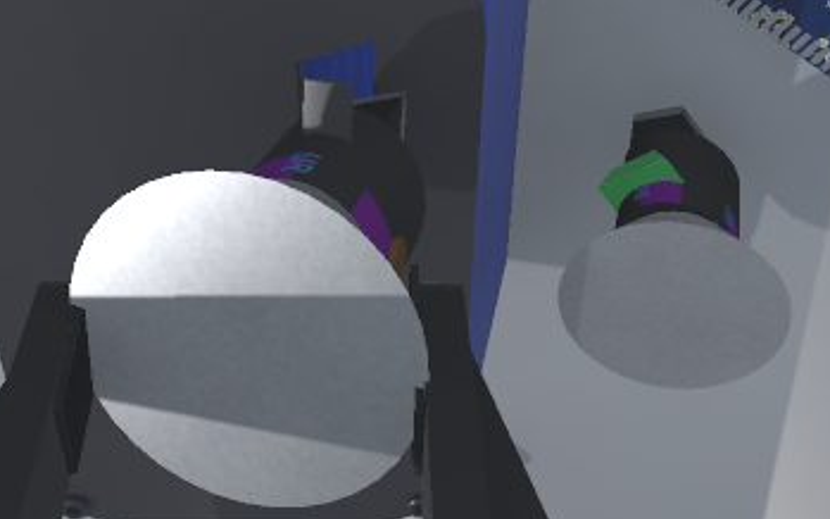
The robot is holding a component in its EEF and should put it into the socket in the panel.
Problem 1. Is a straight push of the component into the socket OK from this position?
Not yet. Tilt the component's tail end 16° to the right and 14° away from the viewer, pivoting on its tip. Shift the component 0.39 cm to the left and 0.38 cm toward the viewer. Then slide it straight in.
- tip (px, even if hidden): (371, 159)
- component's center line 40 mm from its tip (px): (250, 337)
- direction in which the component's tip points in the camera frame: [0.28, -0.40, 0.87]
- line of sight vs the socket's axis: 36°
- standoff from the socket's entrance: 0.35 cm
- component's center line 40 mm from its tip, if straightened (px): (373, 430)
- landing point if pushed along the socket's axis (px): (371, 141)
